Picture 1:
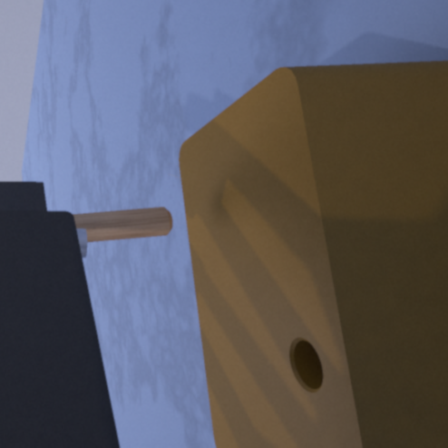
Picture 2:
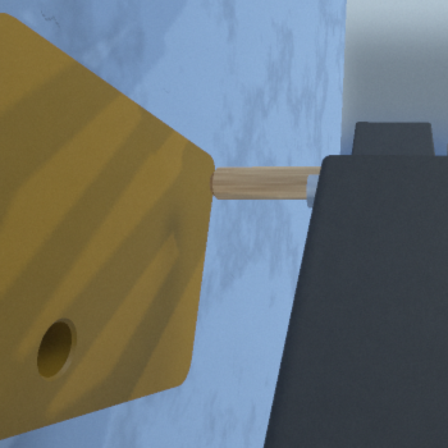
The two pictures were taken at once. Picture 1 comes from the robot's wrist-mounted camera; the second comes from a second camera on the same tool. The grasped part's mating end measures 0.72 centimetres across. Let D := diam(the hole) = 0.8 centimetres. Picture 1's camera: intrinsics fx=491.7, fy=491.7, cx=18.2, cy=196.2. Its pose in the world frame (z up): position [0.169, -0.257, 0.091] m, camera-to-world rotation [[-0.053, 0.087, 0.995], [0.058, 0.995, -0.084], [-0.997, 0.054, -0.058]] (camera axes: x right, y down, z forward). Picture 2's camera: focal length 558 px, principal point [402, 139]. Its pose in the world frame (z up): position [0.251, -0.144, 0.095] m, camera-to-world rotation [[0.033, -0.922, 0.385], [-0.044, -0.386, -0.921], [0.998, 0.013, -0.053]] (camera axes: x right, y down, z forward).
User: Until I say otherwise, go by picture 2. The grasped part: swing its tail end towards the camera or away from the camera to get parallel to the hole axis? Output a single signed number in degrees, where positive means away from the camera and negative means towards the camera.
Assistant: +1
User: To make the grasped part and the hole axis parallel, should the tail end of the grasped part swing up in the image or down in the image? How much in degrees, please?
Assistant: down, 1°
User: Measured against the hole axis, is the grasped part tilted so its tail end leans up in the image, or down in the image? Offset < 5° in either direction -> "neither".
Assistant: neither
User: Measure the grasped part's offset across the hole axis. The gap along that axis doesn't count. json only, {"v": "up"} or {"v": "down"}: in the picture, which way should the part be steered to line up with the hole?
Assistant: {"v": "down"}
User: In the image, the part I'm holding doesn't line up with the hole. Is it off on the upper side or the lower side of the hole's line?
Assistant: upper
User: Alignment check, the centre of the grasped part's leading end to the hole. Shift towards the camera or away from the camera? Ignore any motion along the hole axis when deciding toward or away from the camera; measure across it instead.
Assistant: towards
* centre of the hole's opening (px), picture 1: [305, 364]
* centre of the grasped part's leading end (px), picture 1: [169, 220]
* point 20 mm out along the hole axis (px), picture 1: [192, 373]
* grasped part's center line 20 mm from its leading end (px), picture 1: [89, 227]
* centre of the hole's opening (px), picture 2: [58, 349]
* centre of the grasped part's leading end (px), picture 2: [214, 183]
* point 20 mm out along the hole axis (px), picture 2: [186, 353]
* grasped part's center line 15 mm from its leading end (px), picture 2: [280, 182]
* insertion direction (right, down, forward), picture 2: [-1.00, -0.01, 0.05]
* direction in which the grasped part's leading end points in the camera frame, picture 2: [-1.00, 0.01, 0.07]
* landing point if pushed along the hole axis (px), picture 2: [175, 182]
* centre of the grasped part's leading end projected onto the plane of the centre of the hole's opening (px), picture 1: [203, 218]
